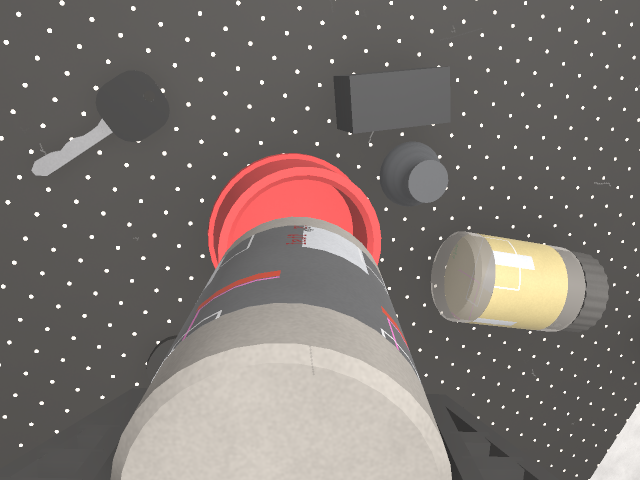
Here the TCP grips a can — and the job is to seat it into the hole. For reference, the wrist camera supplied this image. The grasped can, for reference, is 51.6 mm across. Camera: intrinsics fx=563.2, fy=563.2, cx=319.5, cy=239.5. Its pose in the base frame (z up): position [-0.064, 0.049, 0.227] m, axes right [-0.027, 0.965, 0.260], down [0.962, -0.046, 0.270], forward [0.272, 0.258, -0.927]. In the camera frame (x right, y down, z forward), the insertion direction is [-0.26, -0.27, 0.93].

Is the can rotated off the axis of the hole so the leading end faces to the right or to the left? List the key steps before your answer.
Leading end at (298, 299)
50 mm back along its center line: (291, 381)
If it were straight, that would be at (349, 384)
The difference has a component of 56.8 px to the left
At about 4.53 px/mm, that's 56.8 / 4.53 = 12.5 mm
Its rear end leans asin(12.5 / 50) = 14° that way, so its leading end points to the right
So: Right
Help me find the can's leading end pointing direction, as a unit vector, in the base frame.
[0.02, 0.25, -0.97]
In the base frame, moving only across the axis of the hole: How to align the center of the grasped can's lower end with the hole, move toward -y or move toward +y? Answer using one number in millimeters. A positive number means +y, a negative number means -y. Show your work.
Move to the right ≈ 13.1 mm, along [-0.03, 1.00, 0.00]
Move toward the bottom of the picture ≈ 0.3 mm, along [1.00, 0.03, 0.00]
y: 13.1 × 1.0 + 0.3 × 0.03 = 13.1 mm
So: 13.1
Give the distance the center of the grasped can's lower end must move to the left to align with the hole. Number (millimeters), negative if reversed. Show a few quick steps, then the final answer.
Leading end at (298, 299), hole at (302, 250)
Gap along the axis ≈ 49.1 mm
Pushed straight in, it lands at (269, 252)
Its miss has a component of 33.6 px to the left
Scale that way ≈ 2.57 px/mm
Offset = 33.6 / 2.57 = 13.1 mm
So: -13.1
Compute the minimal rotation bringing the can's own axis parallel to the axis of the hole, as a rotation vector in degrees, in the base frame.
[-15, 1, 0]
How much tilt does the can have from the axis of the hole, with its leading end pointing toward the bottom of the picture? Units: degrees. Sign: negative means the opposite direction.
2
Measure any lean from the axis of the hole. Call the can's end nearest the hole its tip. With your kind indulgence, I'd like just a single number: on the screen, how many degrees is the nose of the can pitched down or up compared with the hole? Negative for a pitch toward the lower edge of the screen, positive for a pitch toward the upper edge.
-2°
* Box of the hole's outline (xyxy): [232, 180, 369, 314]
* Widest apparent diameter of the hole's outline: 140 px
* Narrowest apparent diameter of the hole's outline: 130 px
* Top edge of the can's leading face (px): (297, 222)
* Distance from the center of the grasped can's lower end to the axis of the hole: 13.1 mm
